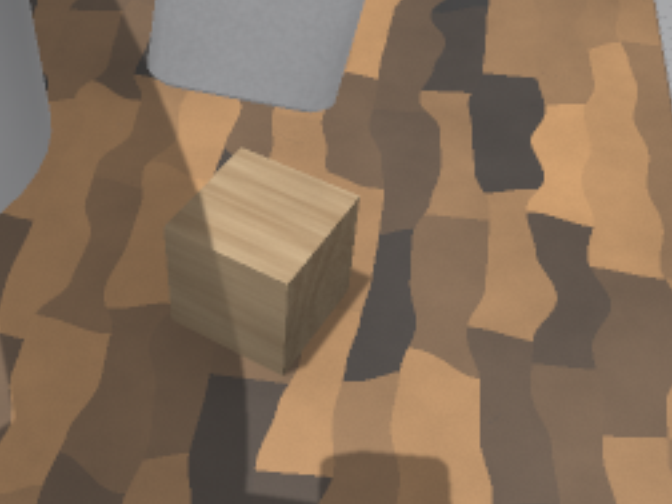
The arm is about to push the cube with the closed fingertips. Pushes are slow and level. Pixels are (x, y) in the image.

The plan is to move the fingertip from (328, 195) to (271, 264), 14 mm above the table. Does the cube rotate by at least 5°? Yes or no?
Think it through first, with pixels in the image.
In the image, it goes mostly down.
The center of mass is at (261, 260). Projected to the push's height, it's at (261, 278).
The push's line passes through the center of mass.
Pushing down, through the center of mass, slides it with almost no turn.
Answer: No
